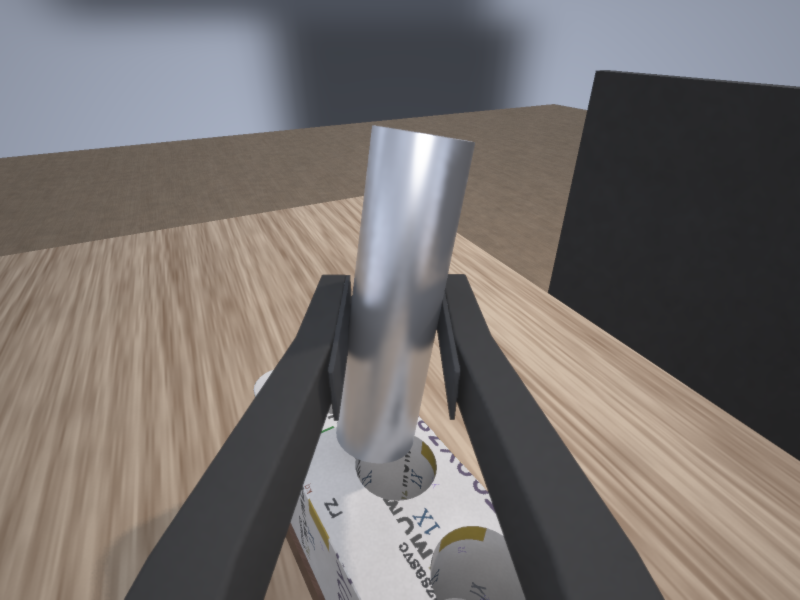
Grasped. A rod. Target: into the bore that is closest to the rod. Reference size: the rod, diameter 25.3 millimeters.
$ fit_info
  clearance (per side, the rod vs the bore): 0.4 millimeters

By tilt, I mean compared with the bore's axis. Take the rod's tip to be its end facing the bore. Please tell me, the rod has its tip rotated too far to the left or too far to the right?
Too far to the left.
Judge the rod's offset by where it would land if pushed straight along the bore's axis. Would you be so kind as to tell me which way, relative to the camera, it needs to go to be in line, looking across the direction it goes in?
Toward the camera
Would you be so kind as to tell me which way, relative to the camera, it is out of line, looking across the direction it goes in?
Away from the camera
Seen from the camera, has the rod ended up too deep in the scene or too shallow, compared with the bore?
Too deep
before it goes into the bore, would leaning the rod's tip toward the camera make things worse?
yes
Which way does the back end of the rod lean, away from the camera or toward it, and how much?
Away from the camera, 8 degrees.
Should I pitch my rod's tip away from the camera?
Yes.
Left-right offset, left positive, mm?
7 mm
